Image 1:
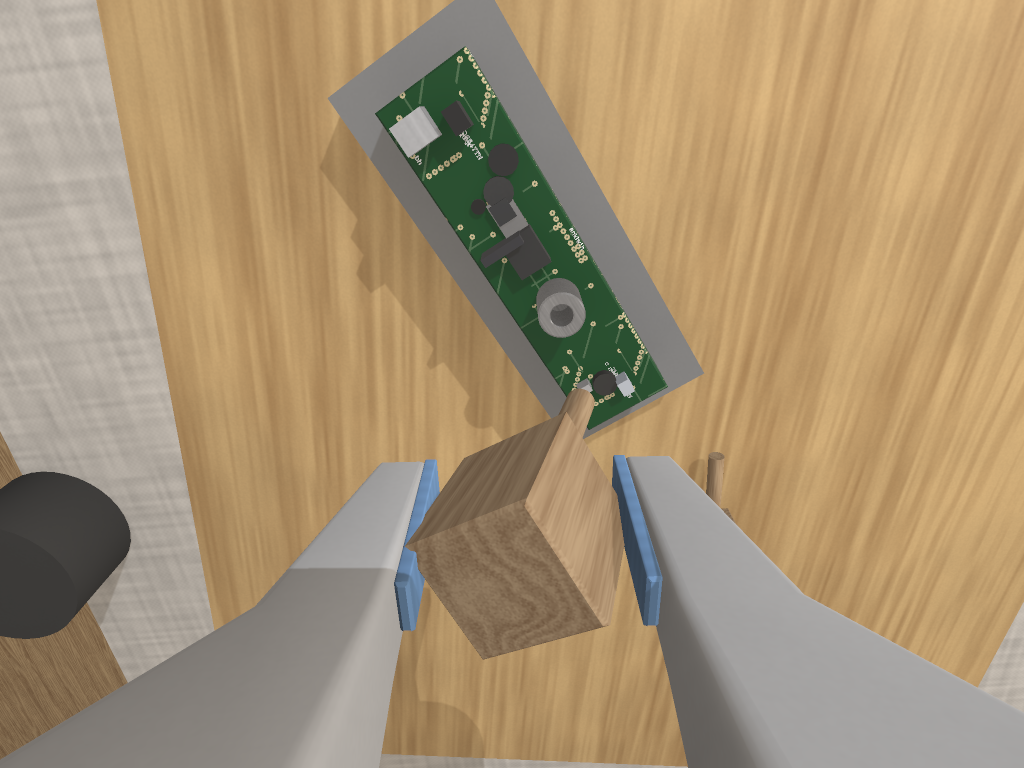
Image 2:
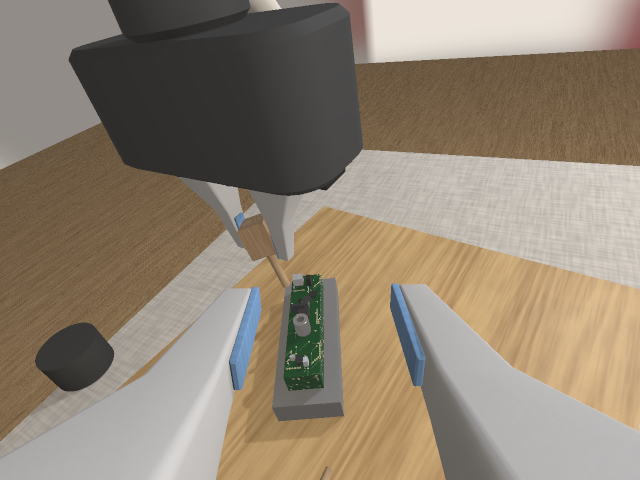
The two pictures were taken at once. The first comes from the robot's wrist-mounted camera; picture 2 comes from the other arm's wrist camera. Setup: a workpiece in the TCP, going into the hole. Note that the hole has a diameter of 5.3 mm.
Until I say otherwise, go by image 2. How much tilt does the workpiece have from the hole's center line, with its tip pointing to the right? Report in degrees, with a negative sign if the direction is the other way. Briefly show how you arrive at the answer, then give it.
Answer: Tip at [286, 285]
30 mm back along its center line: [266, 246]
If it were straight, that would be at [275, 248]
The difference has a component of 8.3 px to the left
At about 1.71 px/mm, that's 8.3 / 1.71 = 4.9 mm
Its rear end leans asin(4.9 / 30) = 9° that way, so its tip points to the right
So: 9
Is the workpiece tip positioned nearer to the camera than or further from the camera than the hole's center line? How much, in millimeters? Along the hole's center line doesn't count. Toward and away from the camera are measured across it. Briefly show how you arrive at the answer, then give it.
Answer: Image 2: tip at [286, 285], hole at [300, 318]
Image 1: tip at [580, 401], hole at [561, 315]
Let g be the gap along the axis, d the offset away from image 2's camera, and s the offset to the right in image 2
s ≈ -2.1 mm
In image 2 it looks 22.6 mm out along the axis: 0.67 g + 0.74 d = 22.6
In image 1 it looks 15.3 mm out along the axis: 0.32 g - 0.77 d - 0.55 s = 15.3
Solving: g = 37.0 mm, d = -3.0 mm
So: 3.0 mm nearer
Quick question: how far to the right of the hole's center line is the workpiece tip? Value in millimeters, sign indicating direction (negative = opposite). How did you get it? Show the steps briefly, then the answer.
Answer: Tip at [286, 285], hole at [300, 318]
Gap along the axis ≈ 37.1 mm
Pushed straight in, it lands at [298, 322]
Its miss has a component of 3.0 px to the left
Scale that way ≈ 1.45 px/mm
Offset = 3.0 / 1.45 = 2.1 mm
So: -2.1
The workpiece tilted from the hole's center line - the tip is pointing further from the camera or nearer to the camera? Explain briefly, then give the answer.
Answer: If it were straight, the workpiece would be seen about 47° from end-on
It's seen about 60° from end-on
Its rear end leans 60 - 47 = 13° further from the camera, so its tip points nearer to the camera
So: Nearer
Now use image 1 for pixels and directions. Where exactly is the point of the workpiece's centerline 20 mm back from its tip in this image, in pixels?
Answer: [556, 458]
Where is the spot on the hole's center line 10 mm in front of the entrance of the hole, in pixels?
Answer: [565, 330]
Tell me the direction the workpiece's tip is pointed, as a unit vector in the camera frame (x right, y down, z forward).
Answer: [0.27, -0.38, 0.88]
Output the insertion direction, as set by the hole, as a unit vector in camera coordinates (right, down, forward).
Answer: [0.00, -0.41, 0.91]
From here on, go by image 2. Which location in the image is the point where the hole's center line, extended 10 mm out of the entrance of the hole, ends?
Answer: [297, 309]
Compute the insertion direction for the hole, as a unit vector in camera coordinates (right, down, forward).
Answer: [0.16, 0.78, 0.60]
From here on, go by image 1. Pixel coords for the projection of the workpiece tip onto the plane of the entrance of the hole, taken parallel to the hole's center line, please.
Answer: [565, 330]
